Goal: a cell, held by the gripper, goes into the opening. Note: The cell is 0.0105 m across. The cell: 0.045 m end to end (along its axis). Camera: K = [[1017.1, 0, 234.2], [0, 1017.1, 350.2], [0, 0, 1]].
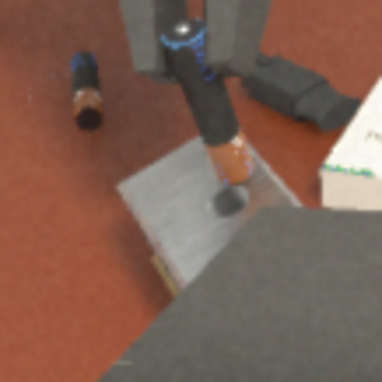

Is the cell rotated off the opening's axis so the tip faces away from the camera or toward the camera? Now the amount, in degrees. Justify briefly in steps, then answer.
If it were straight, the cell would be seen about 53° from end-on
It's seen about 52° from end-on
Its back end leans 53 - 52 = 1° toward the camera, so its tip points away from the camera
Answer: Away, 1°

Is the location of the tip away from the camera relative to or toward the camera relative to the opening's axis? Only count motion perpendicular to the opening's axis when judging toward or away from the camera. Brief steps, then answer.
Tip at (235, 171), opening at (229, 201)
Gap along the axis ≈ 1.5 mm
Pushed straight in, it lands at (237, 175)
Its miss has a component of 19.6 px away from the camera
Scale that way ≈ 2.35 px/mm
Offset = 19.6 / 2.35 = 8.3 mm
Answer: Away

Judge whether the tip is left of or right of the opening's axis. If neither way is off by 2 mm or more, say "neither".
Right

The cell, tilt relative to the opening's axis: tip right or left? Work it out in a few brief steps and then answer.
Tip at (235, 171)
30 mm back along its center line: (201, 79)
If it were straight, that would be at (193, 82)
The difference has a component of 8.3 px right
At about 4.11 px/mm, that's 8.3 / 4.11 = 2.0 mm
Its back end leans asin(2.0 / 30) = 4° that way, so its tip points left
Answer: Left
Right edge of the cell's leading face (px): (252, 164)
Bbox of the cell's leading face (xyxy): [216, 158, 253, 184]
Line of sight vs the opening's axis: 51°
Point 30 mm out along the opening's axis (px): (185, 113)
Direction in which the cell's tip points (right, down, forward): [0.27, 0.62, 0.74]
